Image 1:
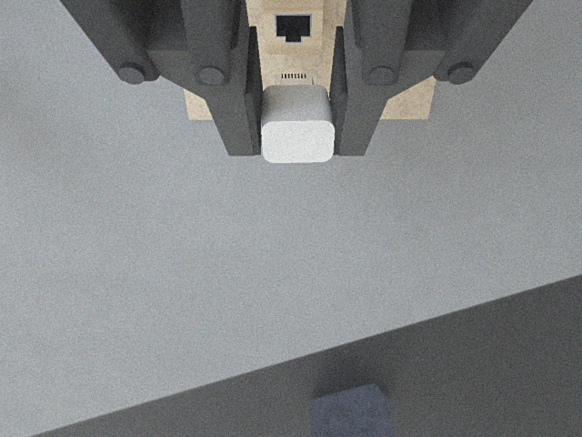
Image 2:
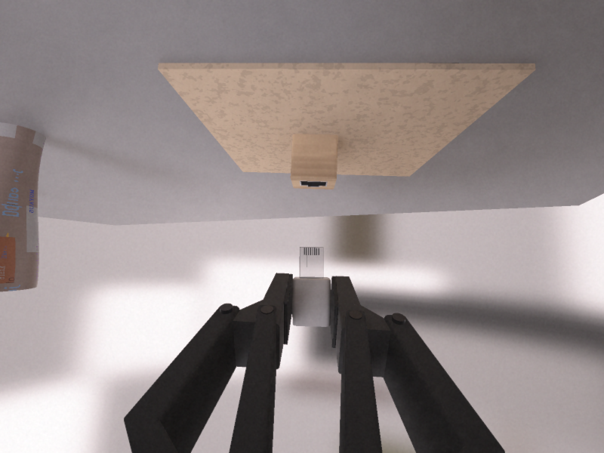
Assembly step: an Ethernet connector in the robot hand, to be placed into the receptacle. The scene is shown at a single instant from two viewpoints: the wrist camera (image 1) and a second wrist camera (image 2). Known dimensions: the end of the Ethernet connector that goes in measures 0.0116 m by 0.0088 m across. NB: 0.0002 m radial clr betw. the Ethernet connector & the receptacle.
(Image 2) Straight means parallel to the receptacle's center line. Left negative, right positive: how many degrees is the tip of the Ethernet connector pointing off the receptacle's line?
-2°
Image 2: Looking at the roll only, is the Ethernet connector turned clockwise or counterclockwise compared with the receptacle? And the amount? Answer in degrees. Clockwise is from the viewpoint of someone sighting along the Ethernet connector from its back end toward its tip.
0°
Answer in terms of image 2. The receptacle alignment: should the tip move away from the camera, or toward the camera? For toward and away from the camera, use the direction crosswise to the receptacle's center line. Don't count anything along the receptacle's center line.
toward
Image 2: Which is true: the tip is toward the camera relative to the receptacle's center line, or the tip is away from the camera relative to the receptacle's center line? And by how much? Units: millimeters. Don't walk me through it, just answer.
away, 9.0 mm
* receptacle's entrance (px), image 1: (293, 25)
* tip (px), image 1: (293, 83)
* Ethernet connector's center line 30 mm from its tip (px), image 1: (297, 129)
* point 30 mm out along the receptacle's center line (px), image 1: (292, 54)
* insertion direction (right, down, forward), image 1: [0.00, -0.62, 0.79]
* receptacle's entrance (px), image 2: (313, 183)
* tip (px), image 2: (311, 247)
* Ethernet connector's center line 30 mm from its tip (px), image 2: (311, 309)
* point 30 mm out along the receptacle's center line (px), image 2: (310, 246)
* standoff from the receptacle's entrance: 30.1 mm
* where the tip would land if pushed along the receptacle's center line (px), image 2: (313, 188)
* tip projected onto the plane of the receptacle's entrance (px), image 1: (293, 51)
